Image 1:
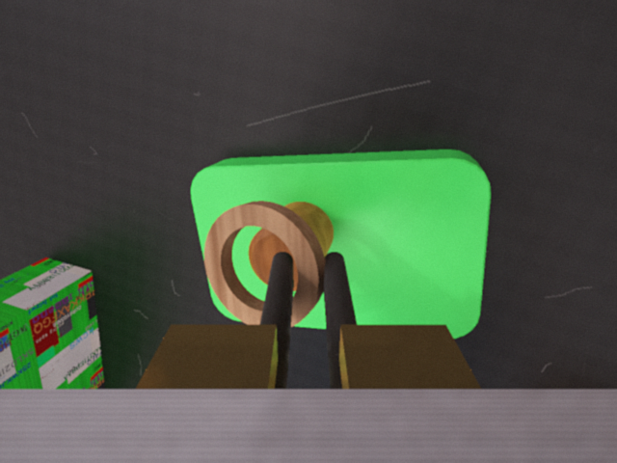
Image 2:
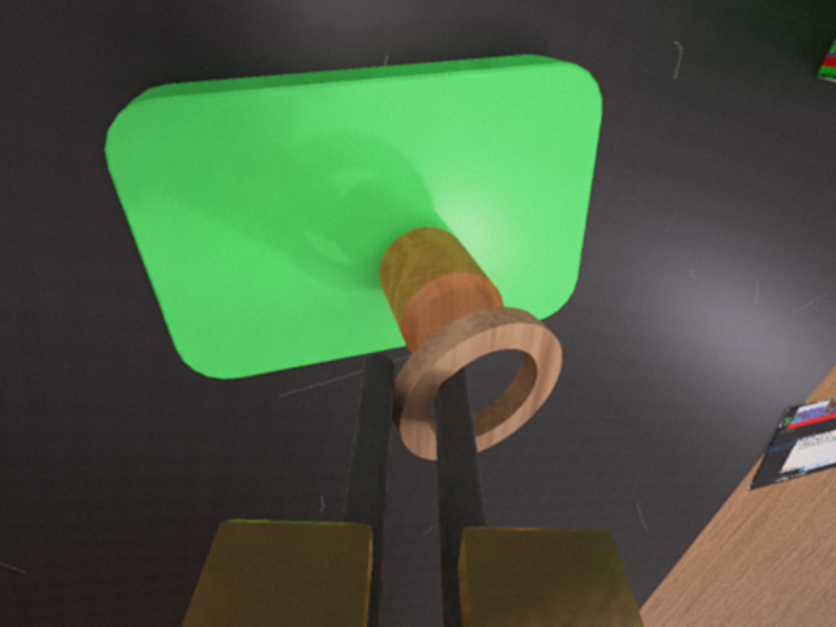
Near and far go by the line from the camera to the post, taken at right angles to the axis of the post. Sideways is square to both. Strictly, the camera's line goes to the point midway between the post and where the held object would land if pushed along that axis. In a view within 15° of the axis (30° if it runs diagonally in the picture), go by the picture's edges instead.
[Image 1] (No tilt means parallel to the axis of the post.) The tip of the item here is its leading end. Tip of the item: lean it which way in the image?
Left

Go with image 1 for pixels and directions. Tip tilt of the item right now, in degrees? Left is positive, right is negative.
-12°

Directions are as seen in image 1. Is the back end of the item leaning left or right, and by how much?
Left, 12°

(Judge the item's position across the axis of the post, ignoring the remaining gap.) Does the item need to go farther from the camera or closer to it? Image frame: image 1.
Farther from the camera, by 4.1 mm.

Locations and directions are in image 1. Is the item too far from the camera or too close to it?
Too close to the camera, by 4.1 mm.

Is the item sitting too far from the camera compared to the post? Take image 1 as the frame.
No
